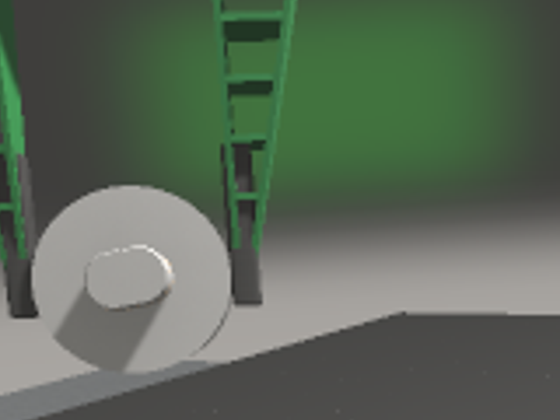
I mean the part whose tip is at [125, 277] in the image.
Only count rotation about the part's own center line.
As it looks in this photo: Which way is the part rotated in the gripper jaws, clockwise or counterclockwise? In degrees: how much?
8° counterclockwise
